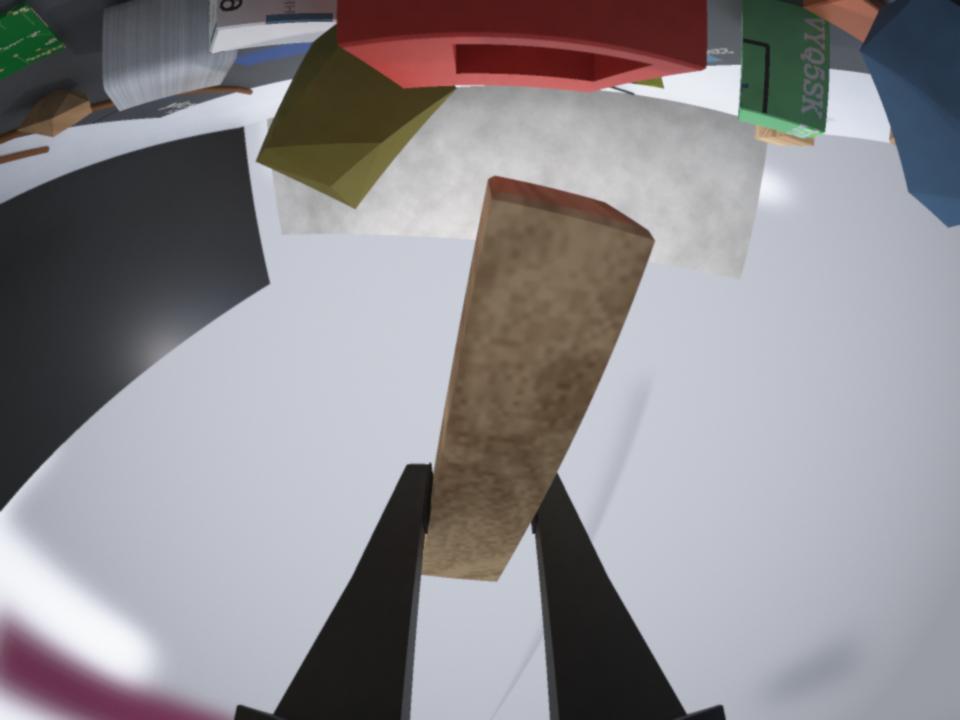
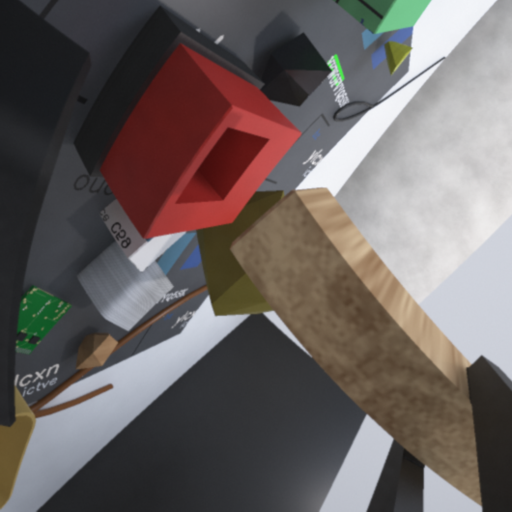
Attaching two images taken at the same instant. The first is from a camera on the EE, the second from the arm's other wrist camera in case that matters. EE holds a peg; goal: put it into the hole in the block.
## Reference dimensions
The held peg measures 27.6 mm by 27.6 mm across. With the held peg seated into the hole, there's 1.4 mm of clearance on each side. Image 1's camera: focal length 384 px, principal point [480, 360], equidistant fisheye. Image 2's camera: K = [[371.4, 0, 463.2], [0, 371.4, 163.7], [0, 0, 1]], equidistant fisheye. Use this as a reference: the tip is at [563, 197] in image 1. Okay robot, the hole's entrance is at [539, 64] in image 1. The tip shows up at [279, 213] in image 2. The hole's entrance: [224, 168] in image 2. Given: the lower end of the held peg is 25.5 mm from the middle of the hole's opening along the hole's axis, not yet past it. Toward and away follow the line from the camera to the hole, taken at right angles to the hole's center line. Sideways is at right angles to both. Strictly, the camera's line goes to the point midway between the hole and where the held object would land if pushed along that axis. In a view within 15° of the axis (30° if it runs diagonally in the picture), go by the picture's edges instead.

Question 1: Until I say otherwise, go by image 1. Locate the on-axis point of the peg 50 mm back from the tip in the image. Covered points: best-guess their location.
[505, 403]
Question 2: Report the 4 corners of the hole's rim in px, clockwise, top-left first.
[452, 44], [654, 64], [593, 81], [456, 73]
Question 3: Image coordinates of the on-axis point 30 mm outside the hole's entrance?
[534, 215]
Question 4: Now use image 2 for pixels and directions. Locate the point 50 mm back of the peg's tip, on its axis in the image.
[379, 341]
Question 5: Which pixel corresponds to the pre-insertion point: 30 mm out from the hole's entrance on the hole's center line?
[283, 233]
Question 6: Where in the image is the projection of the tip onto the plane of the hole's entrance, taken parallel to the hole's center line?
[228, 157]
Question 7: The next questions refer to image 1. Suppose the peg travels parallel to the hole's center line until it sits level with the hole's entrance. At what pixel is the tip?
[569, 64]
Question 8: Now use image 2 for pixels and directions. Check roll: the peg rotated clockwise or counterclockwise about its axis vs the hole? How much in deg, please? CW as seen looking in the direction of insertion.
counterclockwise, 2 degrees
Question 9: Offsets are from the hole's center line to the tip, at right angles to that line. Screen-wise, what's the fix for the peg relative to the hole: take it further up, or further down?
Take it further down on the screen.
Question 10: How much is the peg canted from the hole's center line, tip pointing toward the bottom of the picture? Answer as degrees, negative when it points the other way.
-10
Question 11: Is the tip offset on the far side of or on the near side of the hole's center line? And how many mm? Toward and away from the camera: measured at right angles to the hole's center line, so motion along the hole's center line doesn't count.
near side, 4.3 mm
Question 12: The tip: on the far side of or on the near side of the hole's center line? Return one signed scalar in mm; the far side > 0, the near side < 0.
-4.3
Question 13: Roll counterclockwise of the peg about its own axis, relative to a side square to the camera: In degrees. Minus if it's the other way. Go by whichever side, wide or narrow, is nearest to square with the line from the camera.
24
